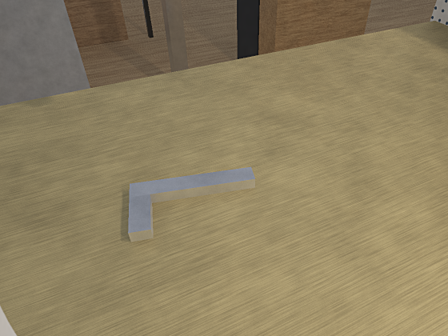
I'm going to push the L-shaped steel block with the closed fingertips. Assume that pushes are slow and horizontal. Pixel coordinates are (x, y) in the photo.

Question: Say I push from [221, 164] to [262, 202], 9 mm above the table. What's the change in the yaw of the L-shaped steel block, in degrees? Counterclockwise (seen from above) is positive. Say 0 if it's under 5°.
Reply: -33
